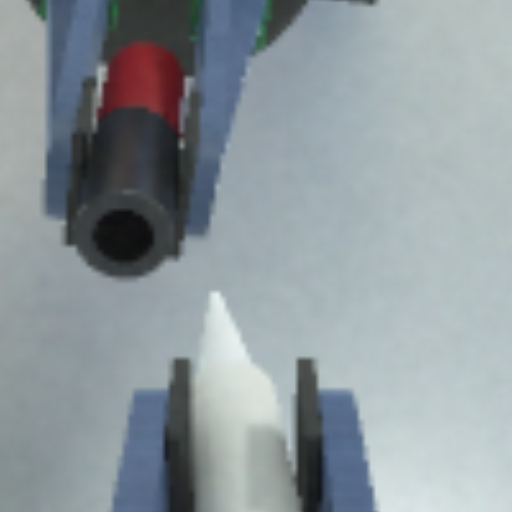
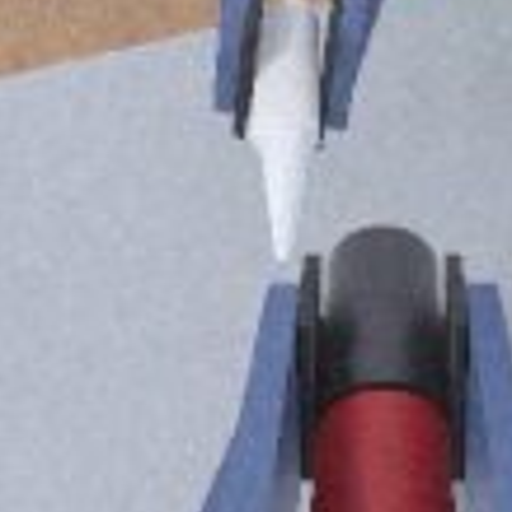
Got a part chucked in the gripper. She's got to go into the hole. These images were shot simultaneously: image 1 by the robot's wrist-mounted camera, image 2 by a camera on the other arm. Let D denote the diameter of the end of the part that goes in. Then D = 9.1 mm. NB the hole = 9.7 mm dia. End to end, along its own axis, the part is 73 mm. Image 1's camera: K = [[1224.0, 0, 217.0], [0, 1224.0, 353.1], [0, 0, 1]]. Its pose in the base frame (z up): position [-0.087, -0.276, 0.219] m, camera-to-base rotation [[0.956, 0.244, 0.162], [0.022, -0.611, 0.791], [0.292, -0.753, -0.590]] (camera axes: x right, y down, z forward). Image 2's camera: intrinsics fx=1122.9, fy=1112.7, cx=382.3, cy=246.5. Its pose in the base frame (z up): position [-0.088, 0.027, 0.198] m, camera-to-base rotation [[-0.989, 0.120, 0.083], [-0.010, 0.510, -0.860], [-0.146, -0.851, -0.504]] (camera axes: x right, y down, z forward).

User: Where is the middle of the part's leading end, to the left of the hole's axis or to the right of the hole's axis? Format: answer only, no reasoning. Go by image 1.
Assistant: right
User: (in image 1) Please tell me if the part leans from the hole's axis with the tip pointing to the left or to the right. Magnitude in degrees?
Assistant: left, 3°
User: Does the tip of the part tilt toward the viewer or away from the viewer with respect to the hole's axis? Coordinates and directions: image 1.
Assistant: away
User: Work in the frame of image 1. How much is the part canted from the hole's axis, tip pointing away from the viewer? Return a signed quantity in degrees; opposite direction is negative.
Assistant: 7
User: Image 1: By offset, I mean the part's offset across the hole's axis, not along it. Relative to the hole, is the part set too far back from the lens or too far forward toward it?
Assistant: Too far back from the lens, 5.3 mm.
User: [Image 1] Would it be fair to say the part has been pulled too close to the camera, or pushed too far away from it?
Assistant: pushed
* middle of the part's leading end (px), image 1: [214, 295]
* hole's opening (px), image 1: [123, 236]
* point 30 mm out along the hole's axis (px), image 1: [109, 340]
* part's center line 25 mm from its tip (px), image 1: [225, 370]
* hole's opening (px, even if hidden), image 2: [382, 269]
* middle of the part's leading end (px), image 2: [282, 263]
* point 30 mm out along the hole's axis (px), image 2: [382, 165]
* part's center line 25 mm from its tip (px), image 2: [285, 164]
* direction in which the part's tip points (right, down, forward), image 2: [0.05, 0.67, -0.74]
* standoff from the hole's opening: 7.4 mm
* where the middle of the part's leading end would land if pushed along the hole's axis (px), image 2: [279, 292]
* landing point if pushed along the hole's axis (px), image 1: [214, 272]
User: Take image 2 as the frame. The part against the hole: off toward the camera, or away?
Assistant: away
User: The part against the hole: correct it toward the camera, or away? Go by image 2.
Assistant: toward the camera
